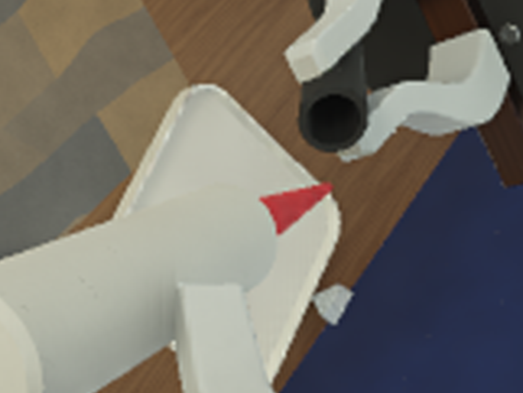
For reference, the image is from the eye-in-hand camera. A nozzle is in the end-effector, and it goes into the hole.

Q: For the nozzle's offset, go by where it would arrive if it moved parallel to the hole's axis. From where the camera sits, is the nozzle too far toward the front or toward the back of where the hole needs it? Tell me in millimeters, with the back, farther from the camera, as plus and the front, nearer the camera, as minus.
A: +10.5 mm
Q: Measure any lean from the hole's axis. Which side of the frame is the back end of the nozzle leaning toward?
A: Left
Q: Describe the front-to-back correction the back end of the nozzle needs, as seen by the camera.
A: Leaning away from the camera
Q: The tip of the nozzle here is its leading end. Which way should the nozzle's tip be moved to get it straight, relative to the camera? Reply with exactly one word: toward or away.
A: toward
